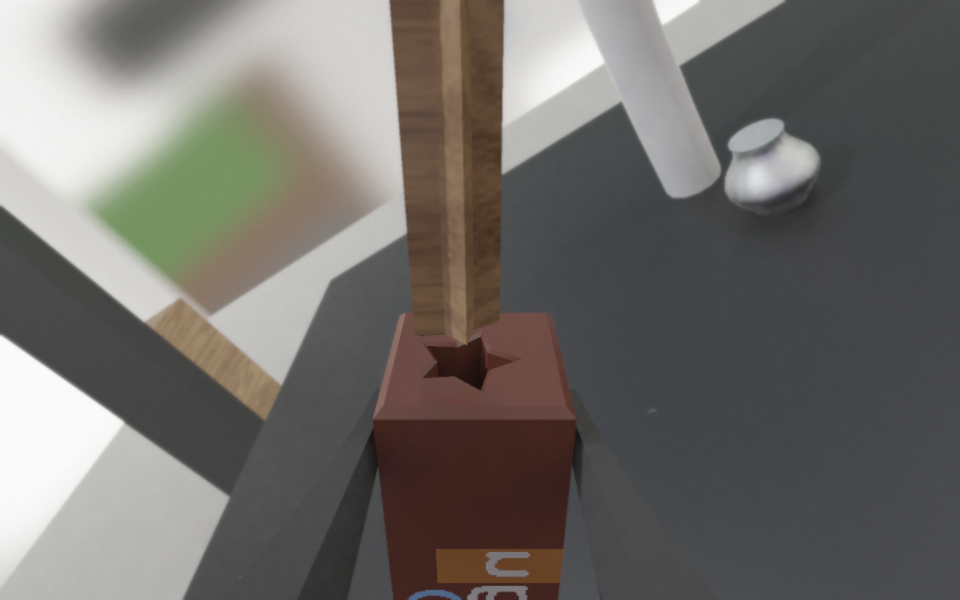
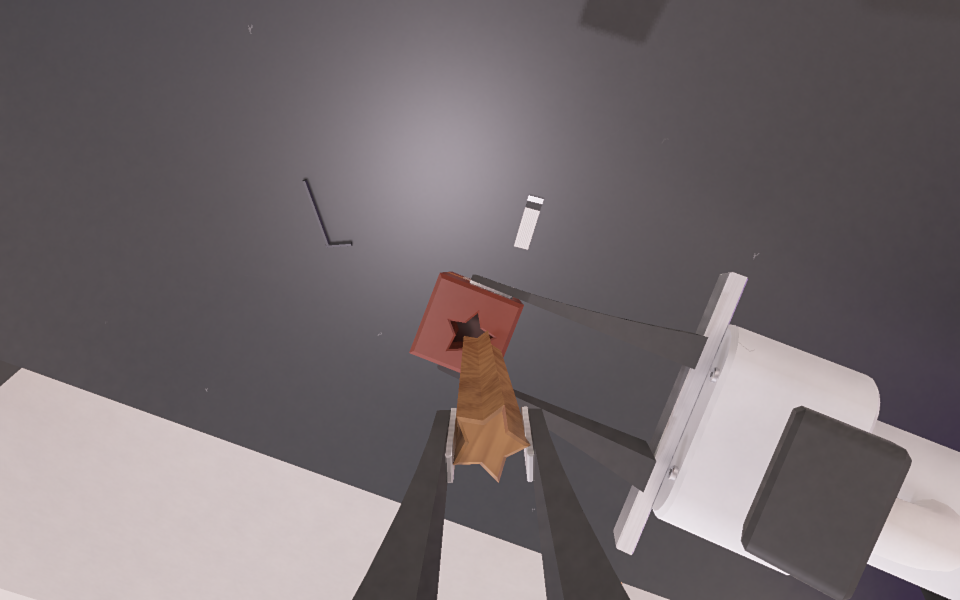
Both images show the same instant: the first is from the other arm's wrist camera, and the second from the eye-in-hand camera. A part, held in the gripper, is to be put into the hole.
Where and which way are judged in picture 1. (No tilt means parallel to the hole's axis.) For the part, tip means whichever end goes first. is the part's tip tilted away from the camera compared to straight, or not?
yes
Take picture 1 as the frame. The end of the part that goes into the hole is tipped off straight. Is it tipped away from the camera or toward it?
away
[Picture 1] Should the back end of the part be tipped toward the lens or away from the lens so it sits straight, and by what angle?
Away from the lens, 2°
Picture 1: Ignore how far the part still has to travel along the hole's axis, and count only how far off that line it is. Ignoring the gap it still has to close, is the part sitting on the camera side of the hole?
Yes
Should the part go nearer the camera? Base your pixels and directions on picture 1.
No
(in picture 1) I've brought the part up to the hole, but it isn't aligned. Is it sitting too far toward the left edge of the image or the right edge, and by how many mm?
The left edge, 1.6 mm
